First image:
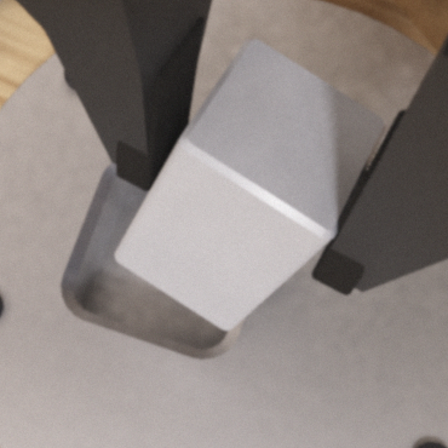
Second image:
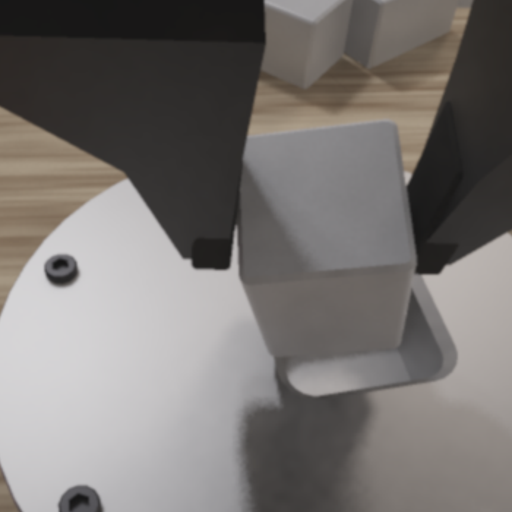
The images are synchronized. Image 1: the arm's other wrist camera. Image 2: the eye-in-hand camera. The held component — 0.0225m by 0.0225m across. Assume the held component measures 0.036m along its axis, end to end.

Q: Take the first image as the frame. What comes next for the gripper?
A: Tilt the held component's tail end 18° left and 10° toward the camera, pivoting on its tip. Turn it 11° counterclockwise, as seen from its tail end. Shift the held component 5 mm left. Then slide it straight in.
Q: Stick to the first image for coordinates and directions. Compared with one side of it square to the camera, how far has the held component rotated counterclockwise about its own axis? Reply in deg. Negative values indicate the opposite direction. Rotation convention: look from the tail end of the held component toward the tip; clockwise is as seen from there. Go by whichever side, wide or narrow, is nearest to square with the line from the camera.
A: 6
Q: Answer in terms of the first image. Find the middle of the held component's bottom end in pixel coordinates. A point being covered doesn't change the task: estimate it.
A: (199, 246)
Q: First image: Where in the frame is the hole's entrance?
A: (167, 252)
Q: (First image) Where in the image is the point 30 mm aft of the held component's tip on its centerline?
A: (272, 153)
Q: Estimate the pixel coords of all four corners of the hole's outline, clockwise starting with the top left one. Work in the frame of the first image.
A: (119, 158), (269, 204), (220, 355), (64, 302)
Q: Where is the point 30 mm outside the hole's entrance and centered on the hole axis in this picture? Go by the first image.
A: (163, 195)
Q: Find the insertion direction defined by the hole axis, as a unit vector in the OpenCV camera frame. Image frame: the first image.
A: [0.07, 0.28, 0.96]
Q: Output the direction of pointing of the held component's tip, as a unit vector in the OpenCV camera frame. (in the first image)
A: [-0.25, 0.42, 0.87]
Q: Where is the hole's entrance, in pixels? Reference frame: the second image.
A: (350, 314)
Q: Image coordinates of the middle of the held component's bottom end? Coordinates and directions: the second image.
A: (328, 292)
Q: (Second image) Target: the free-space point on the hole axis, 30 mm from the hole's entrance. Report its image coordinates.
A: (381, 198)
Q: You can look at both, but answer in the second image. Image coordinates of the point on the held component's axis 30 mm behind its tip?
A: (321, 216)
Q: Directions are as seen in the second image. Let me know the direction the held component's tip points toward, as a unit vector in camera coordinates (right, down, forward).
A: [0.18, 0.37, 0.91]
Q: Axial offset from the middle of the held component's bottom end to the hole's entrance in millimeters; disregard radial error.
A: 8 mm
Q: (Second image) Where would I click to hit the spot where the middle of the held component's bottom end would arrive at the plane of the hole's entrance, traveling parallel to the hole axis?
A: (322, 320)
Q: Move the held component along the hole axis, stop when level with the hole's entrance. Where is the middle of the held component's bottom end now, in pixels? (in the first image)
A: (198, 259)
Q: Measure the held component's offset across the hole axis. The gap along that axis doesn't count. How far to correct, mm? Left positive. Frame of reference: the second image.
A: -5 mm
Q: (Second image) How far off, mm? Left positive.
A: 5 mm
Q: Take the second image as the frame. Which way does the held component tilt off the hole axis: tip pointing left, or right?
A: right
